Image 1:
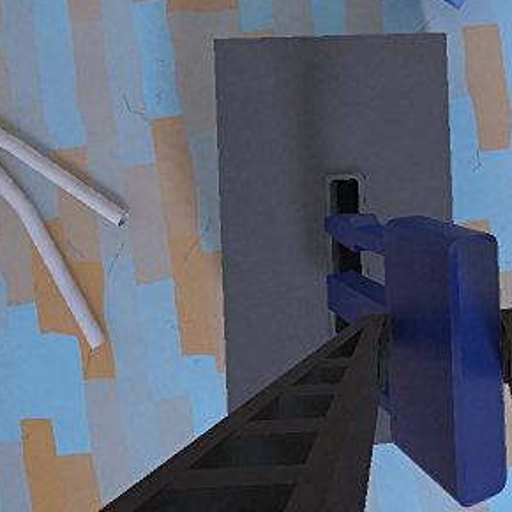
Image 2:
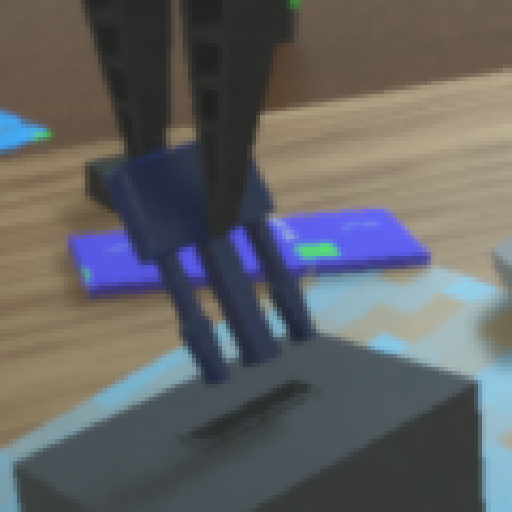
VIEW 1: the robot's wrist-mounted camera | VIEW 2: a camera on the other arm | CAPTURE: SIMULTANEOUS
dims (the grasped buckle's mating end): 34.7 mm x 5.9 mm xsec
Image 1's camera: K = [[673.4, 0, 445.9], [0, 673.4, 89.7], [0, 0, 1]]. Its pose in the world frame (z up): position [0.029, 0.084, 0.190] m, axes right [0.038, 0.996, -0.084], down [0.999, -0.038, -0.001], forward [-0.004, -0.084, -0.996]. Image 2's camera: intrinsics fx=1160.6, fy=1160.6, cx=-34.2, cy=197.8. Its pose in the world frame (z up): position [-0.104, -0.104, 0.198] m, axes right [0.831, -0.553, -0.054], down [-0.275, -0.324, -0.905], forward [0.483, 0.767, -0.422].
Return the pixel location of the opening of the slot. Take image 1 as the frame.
[346, 256]
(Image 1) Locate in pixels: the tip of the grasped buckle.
[339, 288]
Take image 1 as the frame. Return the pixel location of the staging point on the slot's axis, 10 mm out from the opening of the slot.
[345, 267]
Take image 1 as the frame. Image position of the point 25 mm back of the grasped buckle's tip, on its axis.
[394, 320]
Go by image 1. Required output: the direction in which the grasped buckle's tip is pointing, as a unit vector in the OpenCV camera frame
[-0.53, 0.03, 0.85]
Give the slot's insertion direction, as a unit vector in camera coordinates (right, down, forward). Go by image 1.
[-0.11, 0.01, 0.99]
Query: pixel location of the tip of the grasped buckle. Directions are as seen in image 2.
[263, 360]
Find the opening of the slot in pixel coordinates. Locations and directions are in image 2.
[251, 410]
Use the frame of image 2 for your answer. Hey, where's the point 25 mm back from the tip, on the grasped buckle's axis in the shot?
[219, 258]
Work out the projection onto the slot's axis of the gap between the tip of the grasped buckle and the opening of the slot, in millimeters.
11.1 mm
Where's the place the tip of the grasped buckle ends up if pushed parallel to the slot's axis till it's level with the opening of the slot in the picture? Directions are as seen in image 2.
[268, 405]
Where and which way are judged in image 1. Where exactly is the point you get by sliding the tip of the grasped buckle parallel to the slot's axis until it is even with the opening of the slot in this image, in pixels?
[341, 274]
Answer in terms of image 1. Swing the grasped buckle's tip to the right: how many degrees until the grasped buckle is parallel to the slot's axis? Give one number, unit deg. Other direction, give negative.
25
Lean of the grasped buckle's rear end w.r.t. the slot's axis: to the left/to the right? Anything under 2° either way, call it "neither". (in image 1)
right
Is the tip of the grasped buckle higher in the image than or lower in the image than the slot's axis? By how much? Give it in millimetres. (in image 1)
lower, 4.1 mm
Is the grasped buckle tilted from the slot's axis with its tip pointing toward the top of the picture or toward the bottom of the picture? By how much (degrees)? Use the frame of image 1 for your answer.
down, 1°
